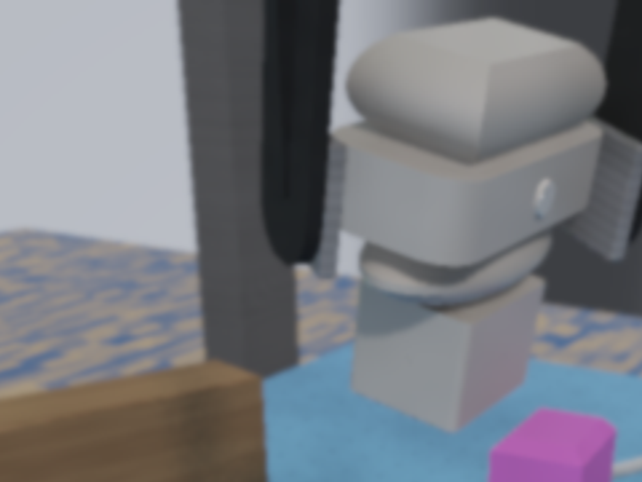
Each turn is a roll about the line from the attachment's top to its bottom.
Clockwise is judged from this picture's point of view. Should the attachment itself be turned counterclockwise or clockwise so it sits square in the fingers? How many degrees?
clockwise, 29°
